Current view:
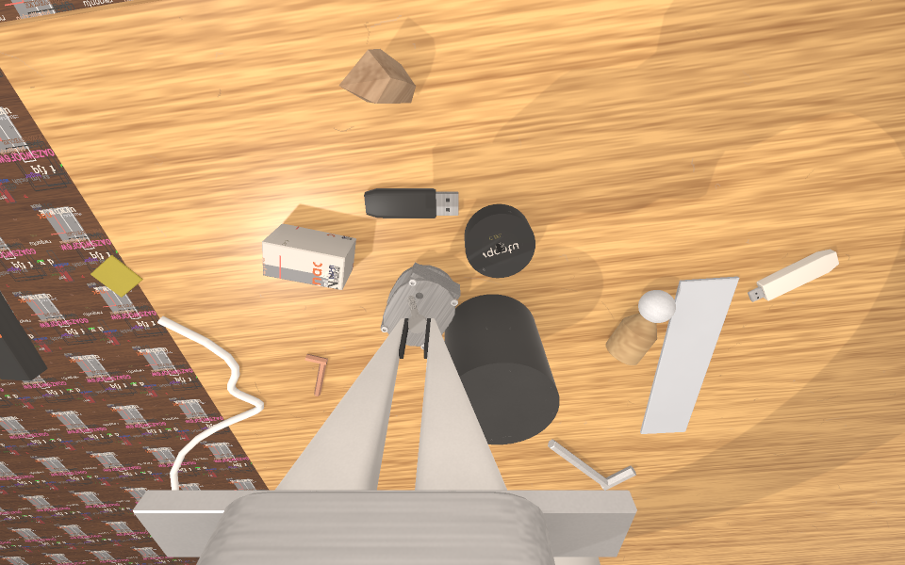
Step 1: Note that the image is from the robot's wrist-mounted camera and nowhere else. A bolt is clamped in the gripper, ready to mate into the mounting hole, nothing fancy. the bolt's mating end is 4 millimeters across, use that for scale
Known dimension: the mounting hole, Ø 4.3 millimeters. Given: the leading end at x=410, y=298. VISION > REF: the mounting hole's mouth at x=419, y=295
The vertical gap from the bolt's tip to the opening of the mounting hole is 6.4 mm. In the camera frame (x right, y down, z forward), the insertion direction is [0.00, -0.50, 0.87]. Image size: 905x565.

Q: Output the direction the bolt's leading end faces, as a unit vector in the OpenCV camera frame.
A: [-0.23, -0.47, 0.85]
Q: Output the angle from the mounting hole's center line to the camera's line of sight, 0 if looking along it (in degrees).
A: 32°
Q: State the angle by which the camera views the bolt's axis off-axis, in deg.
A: 32°
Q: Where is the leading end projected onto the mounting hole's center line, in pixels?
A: x=418, y=302
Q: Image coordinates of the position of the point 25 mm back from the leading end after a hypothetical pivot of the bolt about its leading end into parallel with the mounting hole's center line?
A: x=405, y=326
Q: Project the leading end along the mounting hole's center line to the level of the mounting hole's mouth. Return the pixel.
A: x=411, y=292
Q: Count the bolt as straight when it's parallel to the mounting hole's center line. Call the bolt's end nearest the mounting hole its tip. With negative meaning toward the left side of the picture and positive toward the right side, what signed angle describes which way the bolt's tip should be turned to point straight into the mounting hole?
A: +13°
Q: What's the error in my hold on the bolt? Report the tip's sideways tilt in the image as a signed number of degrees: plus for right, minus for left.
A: -13°
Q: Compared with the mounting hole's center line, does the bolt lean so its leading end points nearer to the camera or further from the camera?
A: further
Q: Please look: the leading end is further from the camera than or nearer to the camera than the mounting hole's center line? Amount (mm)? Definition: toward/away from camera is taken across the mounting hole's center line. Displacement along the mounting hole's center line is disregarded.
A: nearer, 1.4 mm
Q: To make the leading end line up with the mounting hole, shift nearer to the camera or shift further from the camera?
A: further
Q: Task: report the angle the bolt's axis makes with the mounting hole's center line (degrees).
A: 13°
